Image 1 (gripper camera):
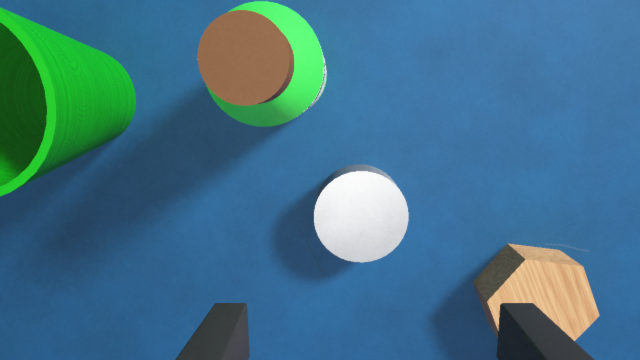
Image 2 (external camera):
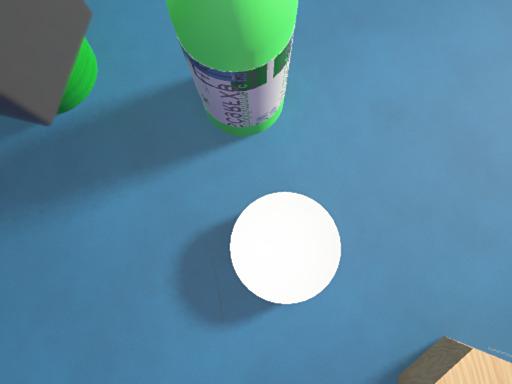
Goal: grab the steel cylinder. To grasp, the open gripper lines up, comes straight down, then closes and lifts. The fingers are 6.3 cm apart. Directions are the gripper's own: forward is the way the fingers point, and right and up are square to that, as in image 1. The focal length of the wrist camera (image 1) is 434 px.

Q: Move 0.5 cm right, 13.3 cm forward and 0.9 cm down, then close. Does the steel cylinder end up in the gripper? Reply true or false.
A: true
